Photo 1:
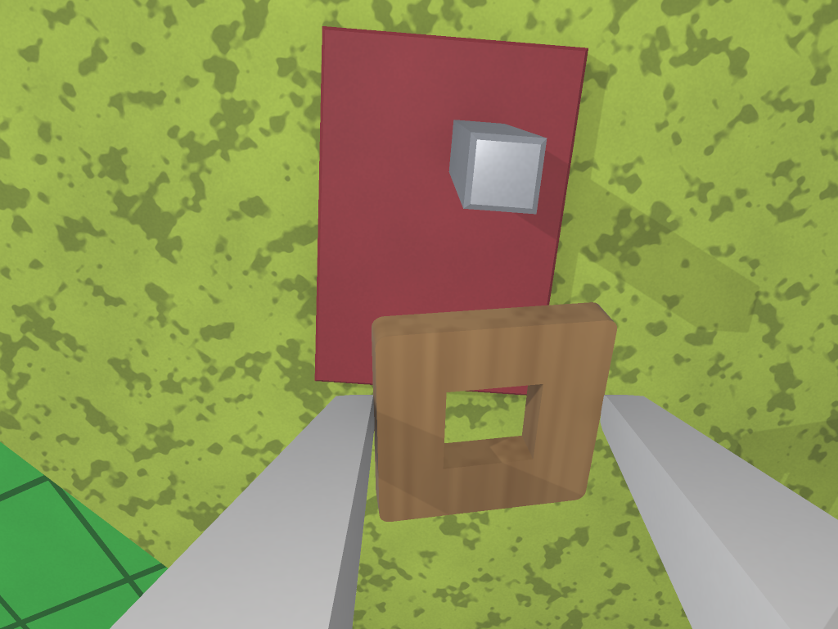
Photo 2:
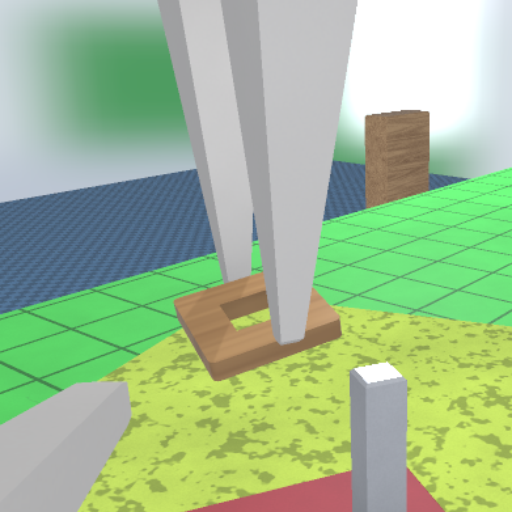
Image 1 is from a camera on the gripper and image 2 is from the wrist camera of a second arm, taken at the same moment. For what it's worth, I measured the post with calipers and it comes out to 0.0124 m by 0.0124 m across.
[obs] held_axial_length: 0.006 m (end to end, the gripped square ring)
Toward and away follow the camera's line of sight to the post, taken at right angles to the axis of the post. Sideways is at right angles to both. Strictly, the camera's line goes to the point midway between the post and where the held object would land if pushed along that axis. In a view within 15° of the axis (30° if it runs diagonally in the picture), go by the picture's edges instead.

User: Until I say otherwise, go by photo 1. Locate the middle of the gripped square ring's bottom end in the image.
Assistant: (482, 404)
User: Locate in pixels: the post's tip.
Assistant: (505, 174)
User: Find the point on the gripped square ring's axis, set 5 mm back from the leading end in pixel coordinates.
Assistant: (490, 424)
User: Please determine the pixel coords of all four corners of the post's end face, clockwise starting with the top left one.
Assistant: (477, 139), (541, 144), (532, 208), (470, 204)
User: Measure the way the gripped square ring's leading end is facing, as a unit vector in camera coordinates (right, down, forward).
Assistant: [-0.16, -0.48, 0.86]
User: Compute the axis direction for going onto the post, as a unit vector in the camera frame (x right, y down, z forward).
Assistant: [0.00, -0.33, 0.94]
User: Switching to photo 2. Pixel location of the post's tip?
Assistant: (377, 372)
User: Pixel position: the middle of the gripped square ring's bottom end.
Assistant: (257, 327)
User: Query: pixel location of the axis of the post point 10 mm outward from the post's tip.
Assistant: (377, 339)
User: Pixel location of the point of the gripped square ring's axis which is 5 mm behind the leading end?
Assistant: (254, 310)
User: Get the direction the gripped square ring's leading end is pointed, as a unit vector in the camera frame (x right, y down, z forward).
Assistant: [0.05, 0.85, 0.52]
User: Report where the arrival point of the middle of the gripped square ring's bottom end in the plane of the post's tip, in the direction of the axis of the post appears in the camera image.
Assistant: (261, 391)
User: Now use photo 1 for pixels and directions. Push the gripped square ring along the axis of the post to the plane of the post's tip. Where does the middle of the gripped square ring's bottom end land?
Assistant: (472, 356)
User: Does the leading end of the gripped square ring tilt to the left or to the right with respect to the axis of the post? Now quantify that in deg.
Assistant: Left, 5°
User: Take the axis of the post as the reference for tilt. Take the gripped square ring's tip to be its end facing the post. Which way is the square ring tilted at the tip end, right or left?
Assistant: Left
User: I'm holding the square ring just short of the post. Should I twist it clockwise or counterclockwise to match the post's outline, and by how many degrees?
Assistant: Clockwise, 4 degrees.
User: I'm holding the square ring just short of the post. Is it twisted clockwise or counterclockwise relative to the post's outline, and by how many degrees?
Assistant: Counterclockwise, 4 degrees.
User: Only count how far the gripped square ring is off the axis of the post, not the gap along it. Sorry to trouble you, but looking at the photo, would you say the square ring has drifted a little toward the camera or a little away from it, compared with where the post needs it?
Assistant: away
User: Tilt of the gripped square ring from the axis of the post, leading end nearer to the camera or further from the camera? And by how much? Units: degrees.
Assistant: Nearer, 12°
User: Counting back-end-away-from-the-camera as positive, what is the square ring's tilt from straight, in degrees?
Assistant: 12 degrees
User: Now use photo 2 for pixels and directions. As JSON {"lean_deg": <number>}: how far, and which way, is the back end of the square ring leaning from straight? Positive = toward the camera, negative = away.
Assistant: {"lean_deg": 12}
